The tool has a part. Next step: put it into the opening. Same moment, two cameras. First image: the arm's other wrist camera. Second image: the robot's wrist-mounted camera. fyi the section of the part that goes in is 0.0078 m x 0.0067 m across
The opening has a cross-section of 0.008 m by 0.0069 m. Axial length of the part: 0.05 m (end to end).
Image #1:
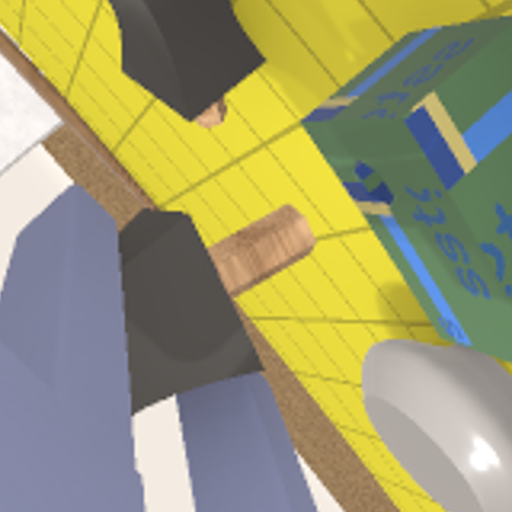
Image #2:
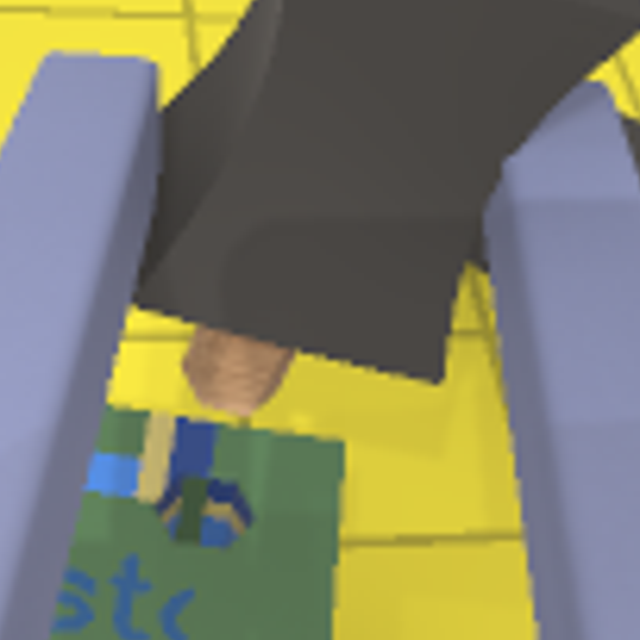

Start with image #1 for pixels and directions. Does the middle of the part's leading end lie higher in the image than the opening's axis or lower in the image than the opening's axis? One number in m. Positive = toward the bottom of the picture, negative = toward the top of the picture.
-0.0019
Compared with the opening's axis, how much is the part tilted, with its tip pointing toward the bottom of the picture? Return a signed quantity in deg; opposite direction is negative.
11
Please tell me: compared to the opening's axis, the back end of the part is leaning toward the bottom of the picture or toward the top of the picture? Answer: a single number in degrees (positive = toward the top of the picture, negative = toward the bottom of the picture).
11
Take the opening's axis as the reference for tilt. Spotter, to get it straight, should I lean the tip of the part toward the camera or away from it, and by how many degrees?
Toward the camera, 4°
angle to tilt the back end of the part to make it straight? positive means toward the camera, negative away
-4°
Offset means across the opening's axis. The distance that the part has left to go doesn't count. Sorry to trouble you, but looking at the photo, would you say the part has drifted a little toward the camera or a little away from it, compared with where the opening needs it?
away
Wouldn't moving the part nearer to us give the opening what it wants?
Yes
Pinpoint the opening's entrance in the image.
(372, 184)
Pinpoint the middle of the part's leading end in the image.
(300, 228)
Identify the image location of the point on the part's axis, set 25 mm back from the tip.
(143, 317)
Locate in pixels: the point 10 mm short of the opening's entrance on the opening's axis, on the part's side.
(319, 230)
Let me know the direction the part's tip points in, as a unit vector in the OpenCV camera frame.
[0.86, -0.50, 0.06]
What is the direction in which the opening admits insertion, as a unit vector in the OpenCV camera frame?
[0.76, -0.65, 0.00]
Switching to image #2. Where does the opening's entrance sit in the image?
(205, 509)
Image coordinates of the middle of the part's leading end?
(227, 380)
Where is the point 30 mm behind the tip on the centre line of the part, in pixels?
(360, 109)
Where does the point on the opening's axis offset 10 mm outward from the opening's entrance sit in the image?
(218, 431)
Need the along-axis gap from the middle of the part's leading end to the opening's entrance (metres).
0.0104 m
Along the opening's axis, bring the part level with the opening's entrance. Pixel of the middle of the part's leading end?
(214, 462)
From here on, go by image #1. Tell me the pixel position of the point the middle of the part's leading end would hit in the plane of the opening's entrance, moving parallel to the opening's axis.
(354, 181)
